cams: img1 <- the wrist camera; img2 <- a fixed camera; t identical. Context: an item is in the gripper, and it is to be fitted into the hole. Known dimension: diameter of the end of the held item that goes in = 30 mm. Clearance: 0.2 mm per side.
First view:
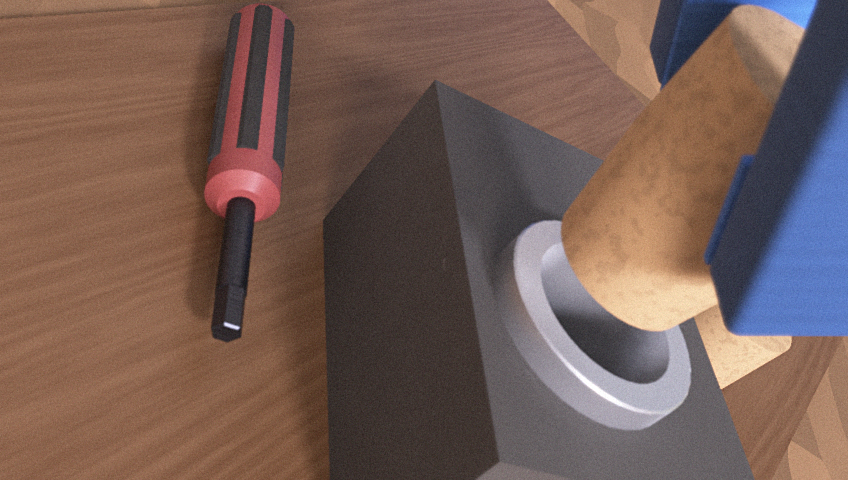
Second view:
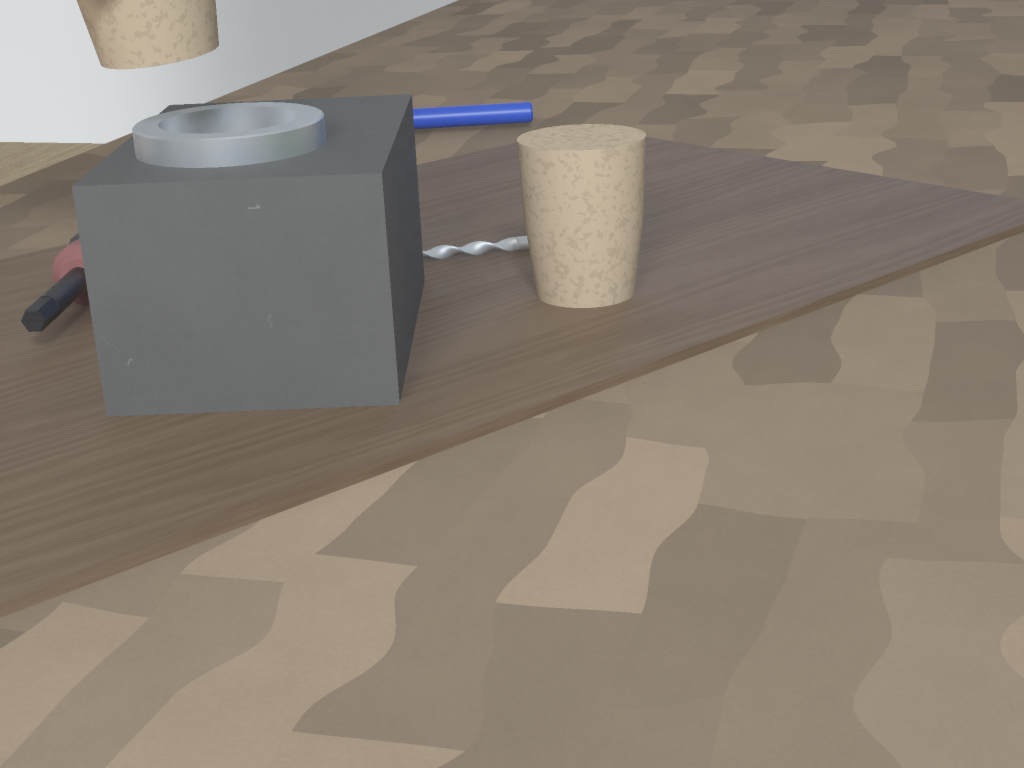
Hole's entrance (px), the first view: (606, 310)
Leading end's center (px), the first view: (624, 262)
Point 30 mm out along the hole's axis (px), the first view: (732, 207)
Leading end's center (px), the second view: (160, 54)
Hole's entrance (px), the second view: (228, 119)
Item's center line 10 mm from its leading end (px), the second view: (149, 6)
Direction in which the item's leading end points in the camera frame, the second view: [0.12, 0.90, 0.41]
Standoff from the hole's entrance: 15.4 mm
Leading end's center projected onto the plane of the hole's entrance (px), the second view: (169, 126)
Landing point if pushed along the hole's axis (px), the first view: (562, 315)

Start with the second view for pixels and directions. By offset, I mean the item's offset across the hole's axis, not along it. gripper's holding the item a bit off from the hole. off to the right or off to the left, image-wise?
to the left

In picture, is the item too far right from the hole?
No

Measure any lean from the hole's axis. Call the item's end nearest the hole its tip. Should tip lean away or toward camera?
toward

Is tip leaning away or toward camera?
away

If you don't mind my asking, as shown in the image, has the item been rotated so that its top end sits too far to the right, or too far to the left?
Its top end sits 5.2° too far to the left.

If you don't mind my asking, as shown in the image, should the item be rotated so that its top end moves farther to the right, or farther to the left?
Its top end should move 5.2° farther to the right.

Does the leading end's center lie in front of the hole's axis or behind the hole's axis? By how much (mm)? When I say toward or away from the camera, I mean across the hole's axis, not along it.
In front, 2.5 mm

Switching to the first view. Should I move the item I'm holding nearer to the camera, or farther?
I should move it farther.

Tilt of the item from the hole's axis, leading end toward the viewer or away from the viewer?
Away
